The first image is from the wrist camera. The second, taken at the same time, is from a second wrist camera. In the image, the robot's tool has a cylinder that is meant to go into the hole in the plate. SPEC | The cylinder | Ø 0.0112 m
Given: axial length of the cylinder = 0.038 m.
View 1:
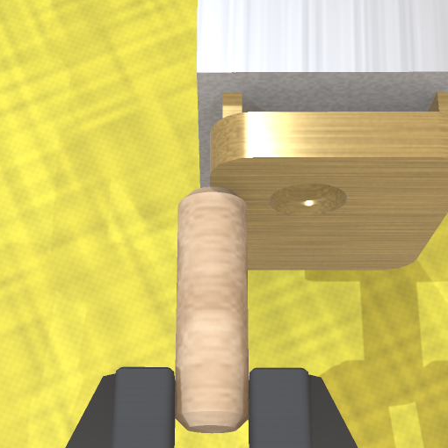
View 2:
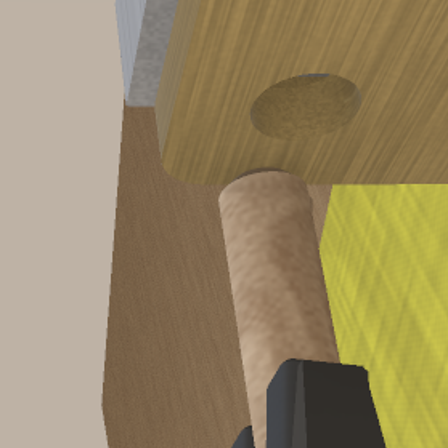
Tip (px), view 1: (212, 196)
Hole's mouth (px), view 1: (307, 200)
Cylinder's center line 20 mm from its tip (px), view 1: (212, 313)
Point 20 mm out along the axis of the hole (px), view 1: (311, 315)
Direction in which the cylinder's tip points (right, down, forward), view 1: [0.01, -0.95, 0.31]
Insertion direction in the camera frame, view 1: [0.01, -0.95, 0.31]
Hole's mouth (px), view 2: (305, 108)
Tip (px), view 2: (261, 183)
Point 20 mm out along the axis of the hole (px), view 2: (335, 262)
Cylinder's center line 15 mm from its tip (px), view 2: (278, 289)
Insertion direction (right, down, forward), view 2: [-0.15, -0.89, 0.42]
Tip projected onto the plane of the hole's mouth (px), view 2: (261, 182)
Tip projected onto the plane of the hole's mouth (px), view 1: (212, 196)

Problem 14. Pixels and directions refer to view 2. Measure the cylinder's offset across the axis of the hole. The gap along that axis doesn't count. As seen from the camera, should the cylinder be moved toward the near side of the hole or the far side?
near

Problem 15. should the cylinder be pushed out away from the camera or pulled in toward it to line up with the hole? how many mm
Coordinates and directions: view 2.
pulled in toward the camera, 14 mm
